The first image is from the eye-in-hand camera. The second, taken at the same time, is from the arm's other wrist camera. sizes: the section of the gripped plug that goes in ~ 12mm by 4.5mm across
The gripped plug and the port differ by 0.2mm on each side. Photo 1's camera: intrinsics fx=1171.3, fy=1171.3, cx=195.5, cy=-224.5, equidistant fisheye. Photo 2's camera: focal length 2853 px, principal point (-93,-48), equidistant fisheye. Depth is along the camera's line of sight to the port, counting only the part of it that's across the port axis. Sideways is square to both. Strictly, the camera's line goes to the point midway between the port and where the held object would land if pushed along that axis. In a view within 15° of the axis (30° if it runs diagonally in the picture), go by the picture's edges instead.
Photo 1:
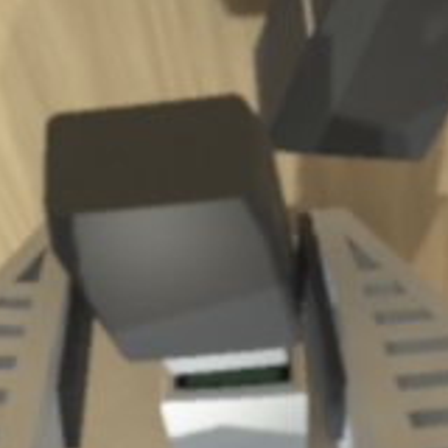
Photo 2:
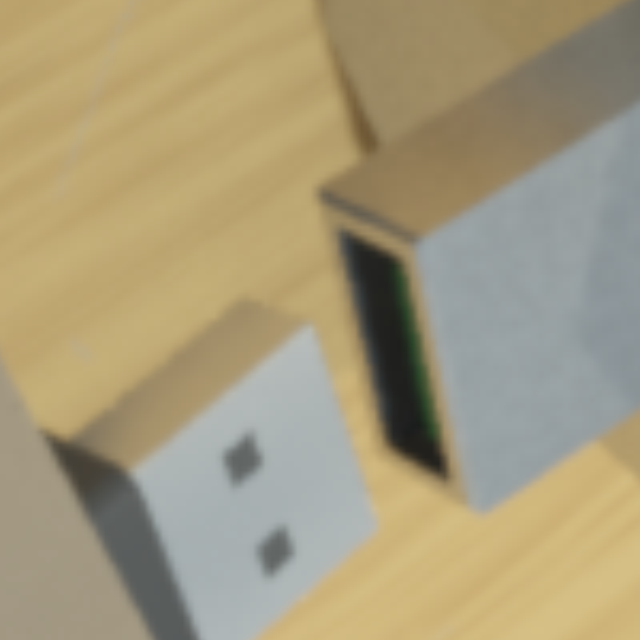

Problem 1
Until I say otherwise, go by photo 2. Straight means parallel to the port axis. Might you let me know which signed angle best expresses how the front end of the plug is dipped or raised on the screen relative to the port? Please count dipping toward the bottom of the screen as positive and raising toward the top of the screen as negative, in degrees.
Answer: -8°
